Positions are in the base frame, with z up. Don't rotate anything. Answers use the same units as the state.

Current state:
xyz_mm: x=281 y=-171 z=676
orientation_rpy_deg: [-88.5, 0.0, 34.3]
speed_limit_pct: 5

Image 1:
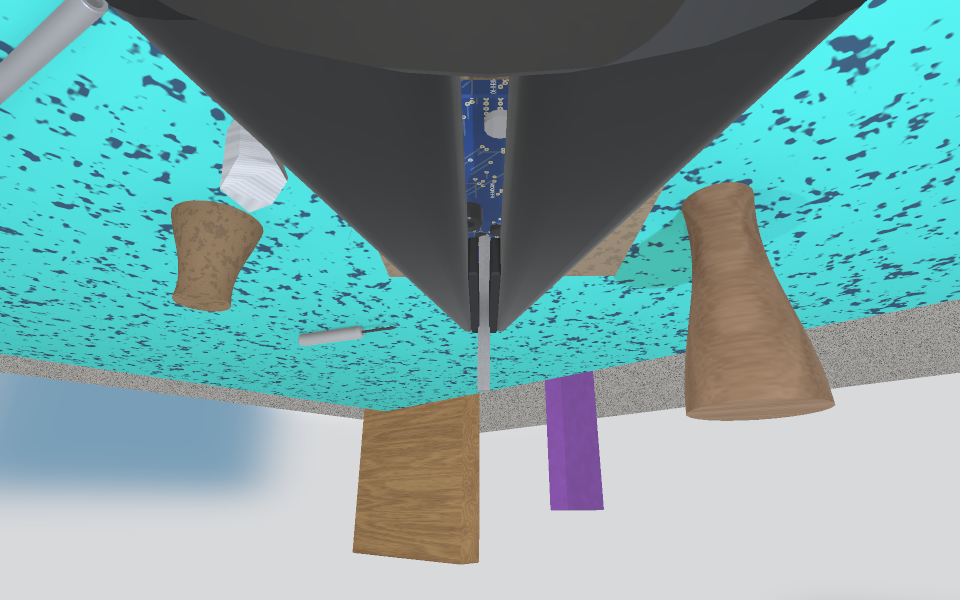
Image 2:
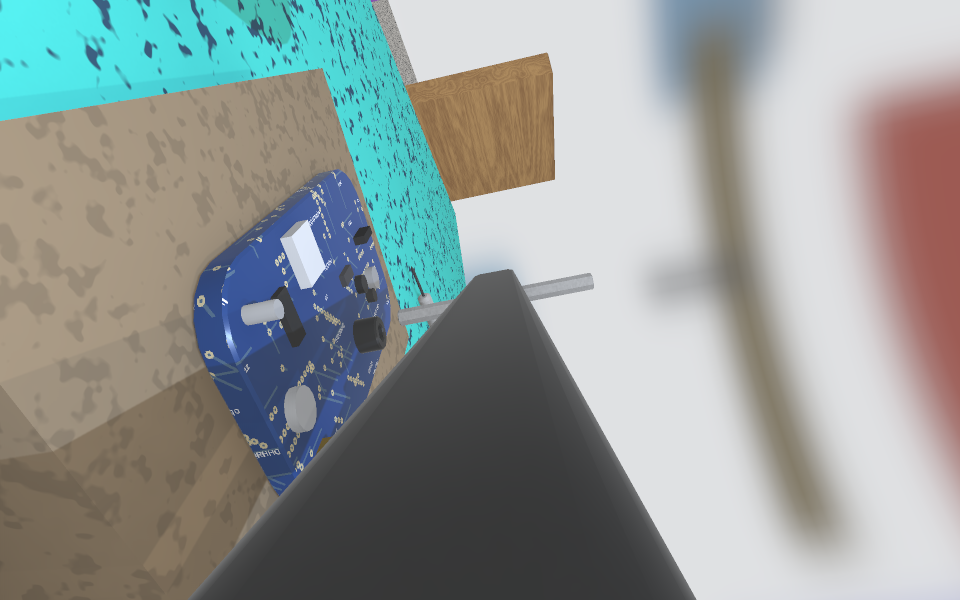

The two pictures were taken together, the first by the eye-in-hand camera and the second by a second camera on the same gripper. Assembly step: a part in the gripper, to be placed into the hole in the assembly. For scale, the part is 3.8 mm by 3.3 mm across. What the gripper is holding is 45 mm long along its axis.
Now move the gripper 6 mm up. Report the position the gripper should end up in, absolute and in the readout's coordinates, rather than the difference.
x=281 y=-171 z=682
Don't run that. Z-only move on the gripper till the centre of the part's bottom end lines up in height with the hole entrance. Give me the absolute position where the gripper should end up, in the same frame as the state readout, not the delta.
x=281 y=-171 z=669
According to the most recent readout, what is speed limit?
5%
